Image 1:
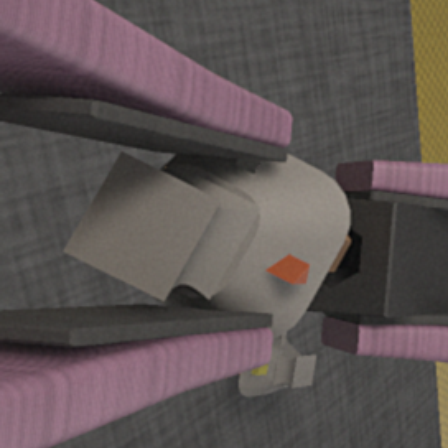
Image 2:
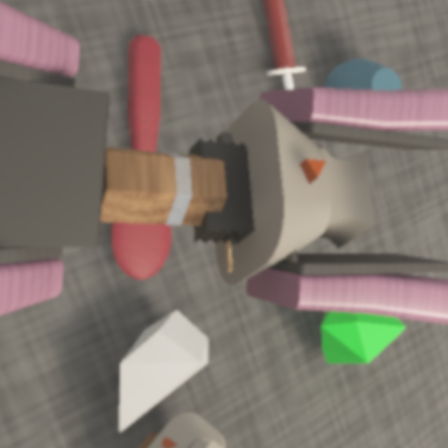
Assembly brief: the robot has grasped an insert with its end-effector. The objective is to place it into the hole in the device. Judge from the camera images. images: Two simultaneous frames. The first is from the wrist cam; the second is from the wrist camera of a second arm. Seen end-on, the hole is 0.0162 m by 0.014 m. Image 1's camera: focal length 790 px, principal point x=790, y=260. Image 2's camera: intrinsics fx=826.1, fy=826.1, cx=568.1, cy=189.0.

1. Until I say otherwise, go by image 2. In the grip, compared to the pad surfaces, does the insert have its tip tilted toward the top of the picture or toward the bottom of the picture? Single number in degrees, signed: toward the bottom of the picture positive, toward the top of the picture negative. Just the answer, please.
-1

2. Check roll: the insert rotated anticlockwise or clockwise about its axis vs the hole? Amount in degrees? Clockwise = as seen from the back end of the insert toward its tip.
Clockwise, 23 degrees

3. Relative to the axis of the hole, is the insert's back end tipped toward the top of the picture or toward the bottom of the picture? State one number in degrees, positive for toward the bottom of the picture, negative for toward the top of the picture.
1

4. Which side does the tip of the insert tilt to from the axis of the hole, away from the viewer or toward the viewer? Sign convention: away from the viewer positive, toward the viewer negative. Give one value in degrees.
8

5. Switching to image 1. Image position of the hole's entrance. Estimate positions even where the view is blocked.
x=330, y=252

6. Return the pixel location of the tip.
x=317, y=242

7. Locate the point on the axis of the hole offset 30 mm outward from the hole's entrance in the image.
x=231, y=247

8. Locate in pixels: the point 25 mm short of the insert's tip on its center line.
x=250, y=236

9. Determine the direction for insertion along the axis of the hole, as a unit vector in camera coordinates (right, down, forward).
[0.06, 0.02, 1.00]

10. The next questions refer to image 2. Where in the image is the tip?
x=96, y=183

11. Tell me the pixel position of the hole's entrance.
x=71, y=170

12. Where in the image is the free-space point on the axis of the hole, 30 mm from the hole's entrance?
x=225, y=180

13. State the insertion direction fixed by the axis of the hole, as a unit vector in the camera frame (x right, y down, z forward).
[-0.62, -0.05, -0.78]

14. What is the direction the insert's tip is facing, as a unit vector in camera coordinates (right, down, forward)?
[-0.72, -0.07, -0.69]

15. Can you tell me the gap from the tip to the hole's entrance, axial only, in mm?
5 mm

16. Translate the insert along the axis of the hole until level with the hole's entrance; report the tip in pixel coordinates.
x=69, y=181

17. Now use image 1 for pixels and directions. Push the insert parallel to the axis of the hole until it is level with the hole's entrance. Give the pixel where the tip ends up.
x=330, y=243
